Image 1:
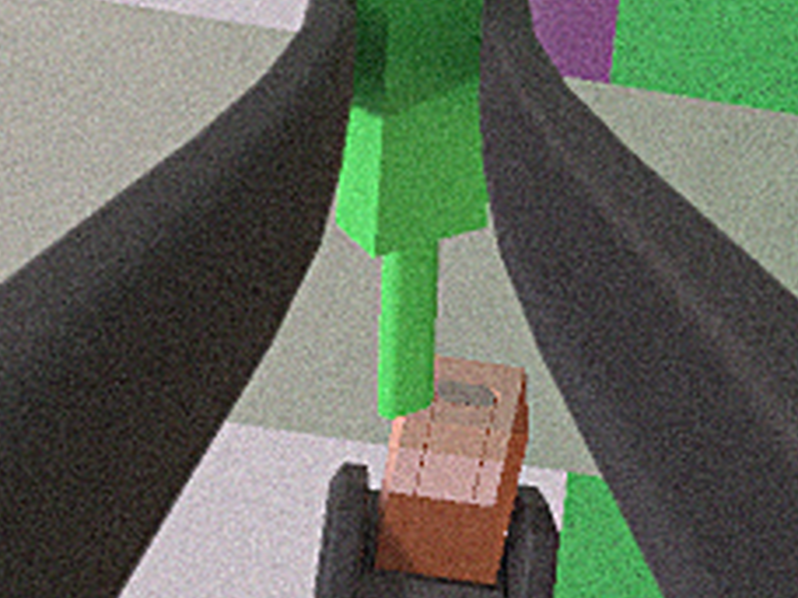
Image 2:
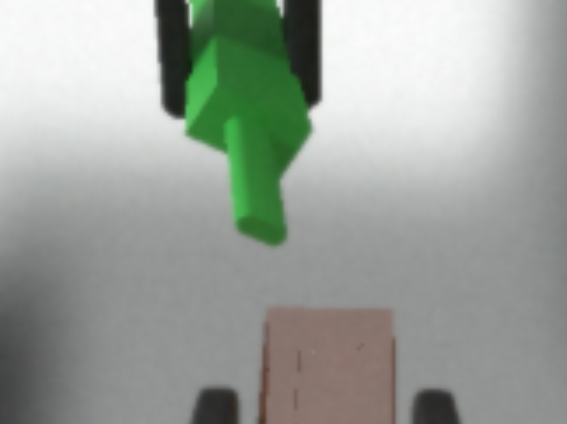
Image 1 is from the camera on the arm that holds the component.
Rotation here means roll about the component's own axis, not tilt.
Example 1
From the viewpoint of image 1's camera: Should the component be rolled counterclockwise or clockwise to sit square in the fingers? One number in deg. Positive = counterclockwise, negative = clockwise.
-32
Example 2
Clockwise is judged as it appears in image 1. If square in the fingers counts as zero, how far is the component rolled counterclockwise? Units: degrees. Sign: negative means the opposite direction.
32
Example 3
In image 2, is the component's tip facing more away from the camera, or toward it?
toward
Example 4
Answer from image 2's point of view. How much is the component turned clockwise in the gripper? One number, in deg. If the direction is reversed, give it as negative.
32
